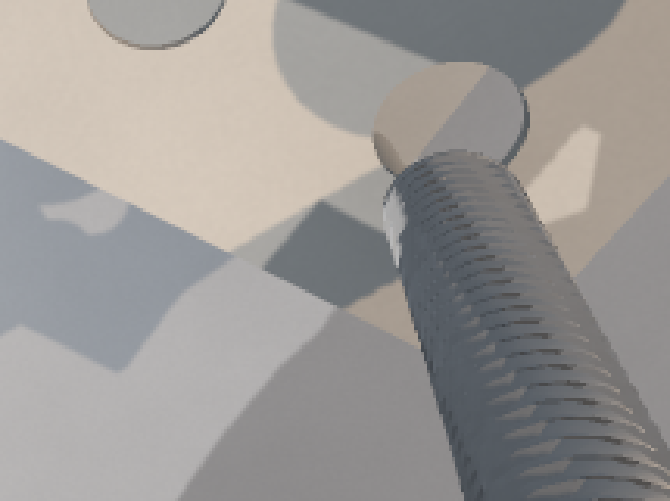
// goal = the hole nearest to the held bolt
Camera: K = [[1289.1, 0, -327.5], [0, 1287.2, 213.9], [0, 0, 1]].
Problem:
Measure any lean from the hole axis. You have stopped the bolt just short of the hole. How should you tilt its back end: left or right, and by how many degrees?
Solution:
Right, 6°
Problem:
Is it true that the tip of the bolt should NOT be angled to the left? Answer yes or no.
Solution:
no
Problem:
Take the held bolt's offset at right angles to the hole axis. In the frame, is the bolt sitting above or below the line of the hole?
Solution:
Below
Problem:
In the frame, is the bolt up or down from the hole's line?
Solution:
It's down from the line in the frame.
